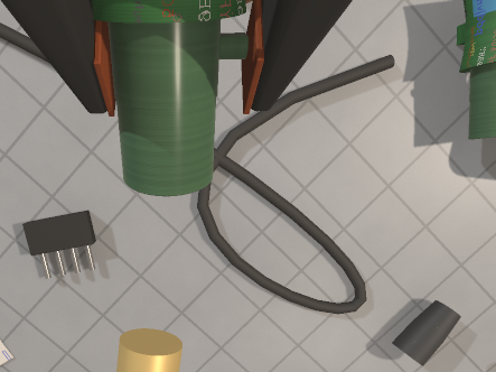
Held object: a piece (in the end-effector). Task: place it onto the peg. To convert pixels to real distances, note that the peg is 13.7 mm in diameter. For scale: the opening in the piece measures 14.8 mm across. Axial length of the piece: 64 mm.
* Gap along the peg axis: 34.2 mm
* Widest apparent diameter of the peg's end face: 63 px
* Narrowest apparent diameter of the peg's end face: 26 px
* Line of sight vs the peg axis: 66 deg
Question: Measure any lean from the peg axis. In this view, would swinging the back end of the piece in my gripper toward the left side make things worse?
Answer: Yes
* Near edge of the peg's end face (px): (149, 355)
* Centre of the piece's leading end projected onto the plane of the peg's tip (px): (152, 320)
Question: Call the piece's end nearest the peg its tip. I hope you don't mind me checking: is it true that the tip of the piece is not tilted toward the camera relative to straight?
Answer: Yes
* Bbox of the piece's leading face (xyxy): [123, 159, 212, 197]
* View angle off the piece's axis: 66 deg
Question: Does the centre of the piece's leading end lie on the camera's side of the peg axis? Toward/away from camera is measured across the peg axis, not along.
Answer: No
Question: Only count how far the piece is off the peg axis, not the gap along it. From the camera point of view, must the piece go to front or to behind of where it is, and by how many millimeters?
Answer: To front, 11.9 mm
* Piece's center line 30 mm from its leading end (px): (164, 20)
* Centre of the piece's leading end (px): (168, 176)
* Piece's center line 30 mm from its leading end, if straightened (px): (185, 26)
